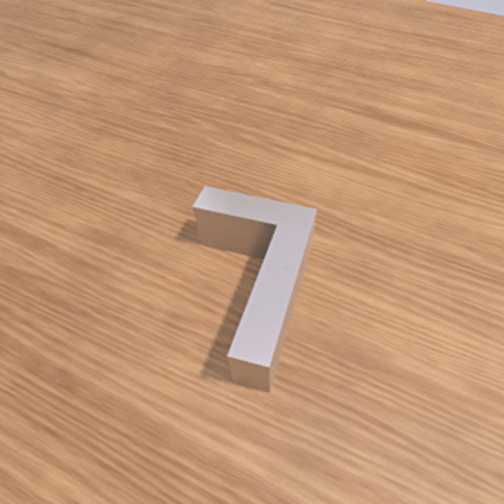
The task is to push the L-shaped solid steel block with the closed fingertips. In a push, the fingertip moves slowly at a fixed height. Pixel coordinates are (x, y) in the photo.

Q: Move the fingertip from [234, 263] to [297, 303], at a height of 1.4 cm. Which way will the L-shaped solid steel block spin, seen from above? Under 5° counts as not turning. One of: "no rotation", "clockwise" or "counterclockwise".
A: counterclockwise
